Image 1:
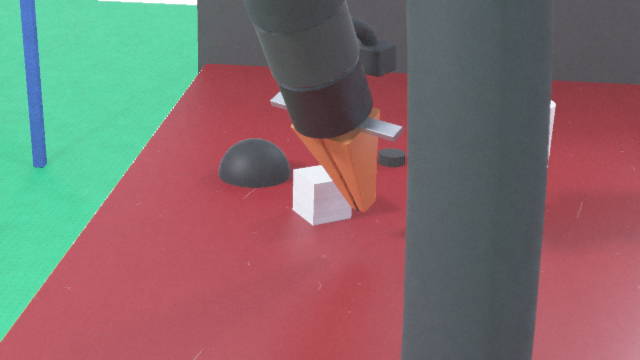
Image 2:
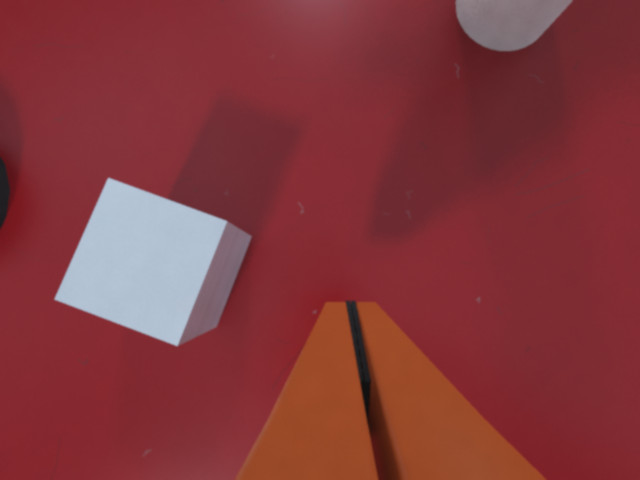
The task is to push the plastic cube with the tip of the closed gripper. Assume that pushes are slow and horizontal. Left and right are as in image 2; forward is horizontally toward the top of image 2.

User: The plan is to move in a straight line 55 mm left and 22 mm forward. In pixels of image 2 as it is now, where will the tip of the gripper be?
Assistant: (178, 254)

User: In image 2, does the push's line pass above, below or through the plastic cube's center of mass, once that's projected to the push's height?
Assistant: Above it

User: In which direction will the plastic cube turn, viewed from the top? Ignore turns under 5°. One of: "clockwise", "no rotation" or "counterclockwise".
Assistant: counterclockwise
